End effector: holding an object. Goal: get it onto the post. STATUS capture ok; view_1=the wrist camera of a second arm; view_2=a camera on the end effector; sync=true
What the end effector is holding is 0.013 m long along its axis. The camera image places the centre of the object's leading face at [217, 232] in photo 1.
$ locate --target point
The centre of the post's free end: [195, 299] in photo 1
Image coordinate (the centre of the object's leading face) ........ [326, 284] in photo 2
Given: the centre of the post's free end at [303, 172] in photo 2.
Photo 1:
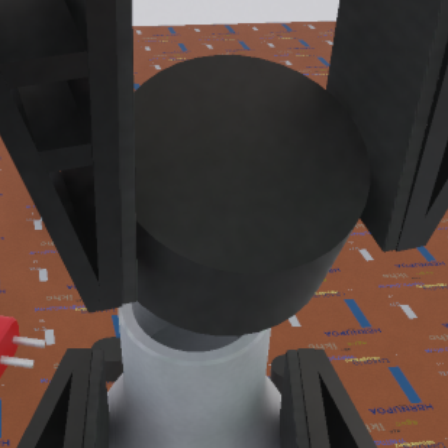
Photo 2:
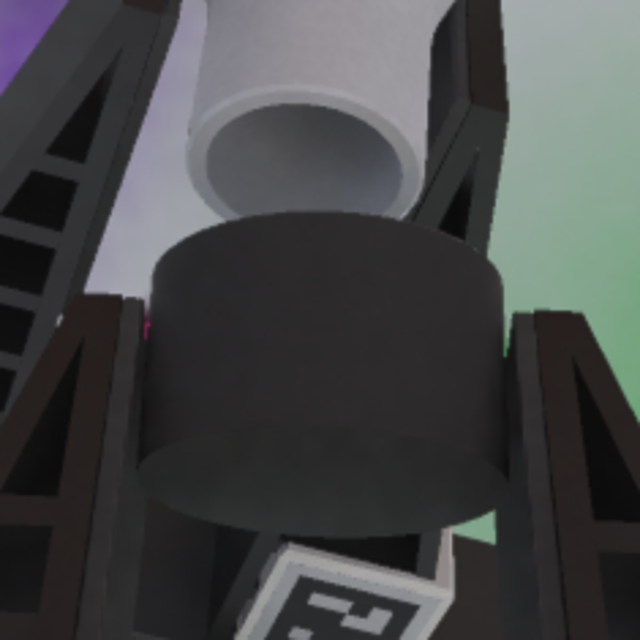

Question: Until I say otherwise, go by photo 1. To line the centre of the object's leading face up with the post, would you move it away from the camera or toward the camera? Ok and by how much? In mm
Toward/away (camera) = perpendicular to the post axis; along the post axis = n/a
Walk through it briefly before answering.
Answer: Photo 1: leading end at [217, 232], post at [195, 299]
Photo 2: leading end at [326, 284], post at [303, 172]
Let g be the gap along the axis, d the offset away from photo 1's camera, and s the offset to the right in photo 1
s ≈ 2.1 mm
In photo 1 it looks 6.8 mm out along the axis: 0.62 g + 0.78 d - 0.01 s = 6.8
In photo 2 it looks 7.1 mm out along the axis: 0.75 g - 0.64 d + 0.18 s = 7.1
Solving: g = 9.8 mm, d = 1.0 mm
Final answer: toward, 1.0 mm

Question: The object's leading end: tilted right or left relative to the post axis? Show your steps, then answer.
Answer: Leading end at [217, 232]
10 mm back along its center line: [234, 178]
If it were straight, that would be at [219, 158]
The difference has a component of 14.7 px right
At about 11.03 px/mm, that's 14.7 / 11.03 = 1.3 mm
Its back end leans asin(1.3 / 10) = 7° that way, so its leading end points left
Final answer: left

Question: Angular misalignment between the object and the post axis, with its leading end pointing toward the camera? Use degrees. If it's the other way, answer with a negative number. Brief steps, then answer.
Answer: Leading end at [217, 232]
10 mm back along its center line: [234, 178]
If it were straight, that would be at [219, 158]
The difference has a component of 16.9 px toward the camera
At about 7.54 px/mm, that's 16.9 / 7.54 = 2.2 mm
Its back end leans asin(2.2 / 10) = 13° that way, so its leading end points away from the camera
Final answer: -13

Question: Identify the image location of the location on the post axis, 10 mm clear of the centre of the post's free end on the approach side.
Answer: [195, 237]

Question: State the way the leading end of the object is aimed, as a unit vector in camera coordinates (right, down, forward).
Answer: [-0.08, 0.46, 0.88]

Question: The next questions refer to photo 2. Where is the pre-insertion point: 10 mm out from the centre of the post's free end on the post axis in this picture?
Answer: [290, 285]

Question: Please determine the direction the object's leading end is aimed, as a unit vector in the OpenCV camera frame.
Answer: [0.06, -0.87, 0.48]

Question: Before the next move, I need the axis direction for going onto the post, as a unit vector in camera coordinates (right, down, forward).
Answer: [0.12, -0.72, 0.69]

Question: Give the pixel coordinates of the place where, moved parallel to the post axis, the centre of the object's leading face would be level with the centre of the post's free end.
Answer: [336, 173]

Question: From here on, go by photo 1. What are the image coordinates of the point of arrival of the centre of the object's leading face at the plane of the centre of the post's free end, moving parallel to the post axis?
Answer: [215, 293]

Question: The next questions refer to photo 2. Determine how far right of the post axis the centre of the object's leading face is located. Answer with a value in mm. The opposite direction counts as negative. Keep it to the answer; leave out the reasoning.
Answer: 2.3
